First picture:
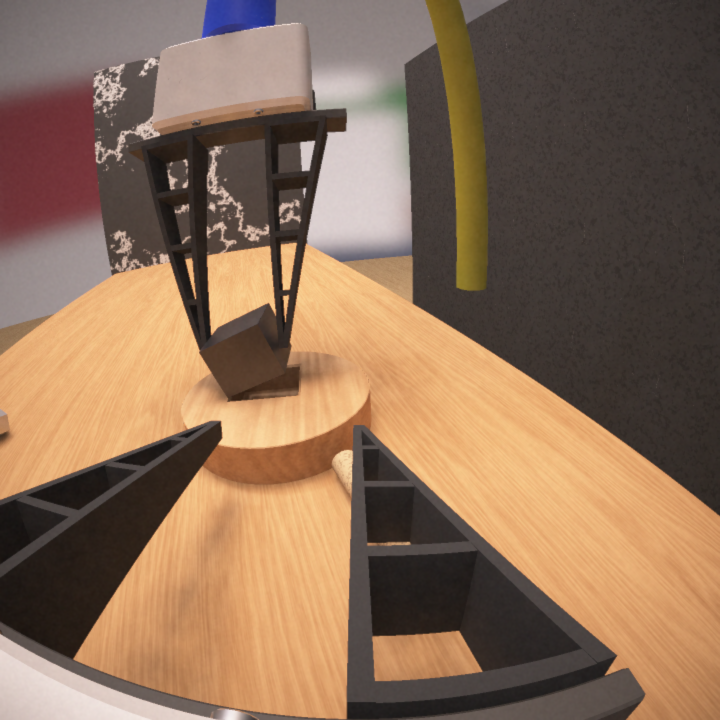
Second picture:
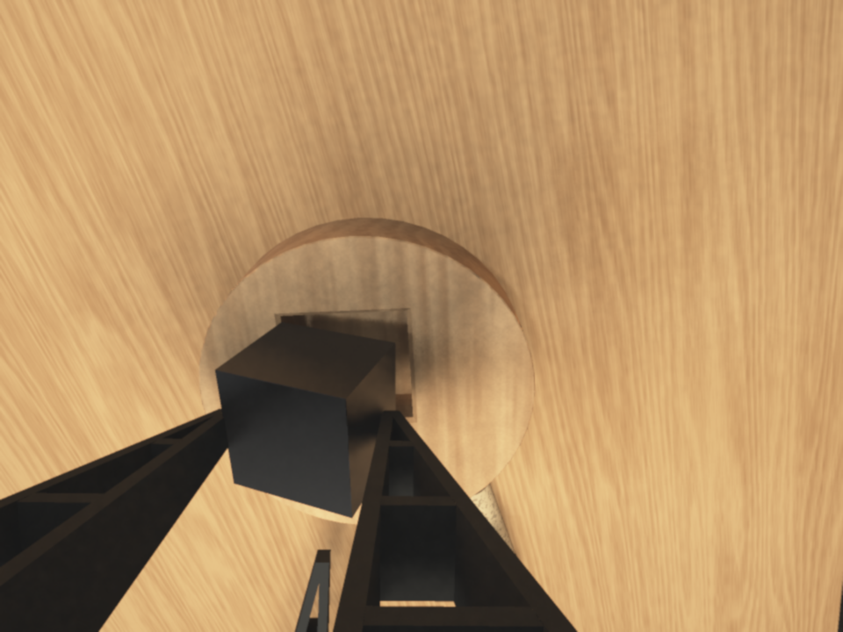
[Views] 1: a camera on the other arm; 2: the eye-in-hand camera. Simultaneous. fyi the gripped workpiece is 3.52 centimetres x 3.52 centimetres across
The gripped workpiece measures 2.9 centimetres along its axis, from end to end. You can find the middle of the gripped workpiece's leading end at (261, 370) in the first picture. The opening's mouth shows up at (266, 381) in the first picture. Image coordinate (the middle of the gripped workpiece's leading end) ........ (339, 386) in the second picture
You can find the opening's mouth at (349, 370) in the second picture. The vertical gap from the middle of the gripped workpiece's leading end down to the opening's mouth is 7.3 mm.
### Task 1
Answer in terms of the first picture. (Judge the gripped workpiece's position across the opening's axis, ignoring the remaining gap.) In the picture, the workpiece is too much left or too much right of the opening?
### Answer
Too much left
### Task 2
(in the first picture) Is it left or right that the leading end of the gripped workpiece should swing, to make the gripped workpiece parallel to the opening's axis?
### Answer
Left
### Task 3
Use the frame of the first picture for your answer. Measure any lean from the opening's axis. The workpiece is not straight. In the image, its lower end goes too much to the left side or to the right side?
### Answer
right
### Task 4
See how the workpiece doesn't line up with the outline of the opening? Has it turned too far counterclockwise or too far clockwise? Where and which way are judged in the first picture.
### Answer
clockwise
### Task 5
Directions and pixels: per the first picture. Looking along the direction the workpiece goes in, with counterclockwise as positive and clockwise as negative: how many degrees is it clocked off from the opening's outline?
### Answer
-3°
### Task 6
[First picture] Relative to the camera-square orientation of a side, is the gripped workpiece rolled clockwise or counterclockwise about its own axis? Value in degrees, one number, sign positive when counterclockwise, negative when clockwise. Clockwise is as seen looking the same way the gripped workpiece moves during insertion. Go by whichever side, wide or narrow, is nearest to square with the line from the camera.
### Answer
-22
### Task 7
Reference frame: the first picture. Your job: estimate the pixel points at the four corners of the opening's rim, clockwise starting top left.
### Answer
(240, 370), (299, 364), (298, 394), (229, 400)
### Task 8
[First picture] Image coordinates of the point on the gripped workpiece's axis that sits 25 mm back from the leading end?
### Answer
(238, 332)
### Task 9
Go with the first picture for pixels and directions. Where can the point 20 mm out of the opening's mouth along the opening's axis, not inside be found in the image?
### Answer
(261, 348)
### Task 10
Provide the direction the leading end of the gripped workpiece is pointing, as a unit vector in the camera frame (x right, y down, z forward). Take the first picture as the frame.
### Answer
[0.39, 0.82, 0.42]
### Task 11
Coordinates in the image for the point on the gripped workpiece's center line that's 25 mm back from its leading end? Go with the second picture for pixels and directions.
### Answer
(293, 435)
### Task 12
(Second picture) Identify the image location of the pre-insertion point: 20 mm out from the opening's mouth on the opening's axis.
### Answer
(340, 407)
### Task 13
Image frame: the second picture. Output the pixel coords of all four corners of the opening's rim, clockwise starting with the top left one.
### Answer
(279, 317), (406, 312), (413, 419), (296, 424)
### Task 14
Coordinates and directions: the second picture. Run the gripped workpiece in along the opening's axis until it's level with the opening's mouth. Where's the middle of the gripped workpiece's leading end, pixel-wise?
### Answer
(342, 373)
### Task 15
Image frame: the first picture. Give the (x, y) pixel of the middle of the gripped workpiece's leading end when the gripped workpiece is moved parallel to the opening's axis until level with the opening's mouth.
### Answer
(263, 382)
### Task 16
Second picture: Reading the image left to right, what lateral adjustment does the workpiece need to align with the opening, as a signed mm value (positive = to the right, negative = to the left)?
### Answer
+1.6 mm
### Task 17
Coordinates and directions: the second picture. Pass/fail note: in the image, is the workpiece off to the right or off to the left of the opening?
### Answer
Off to the left
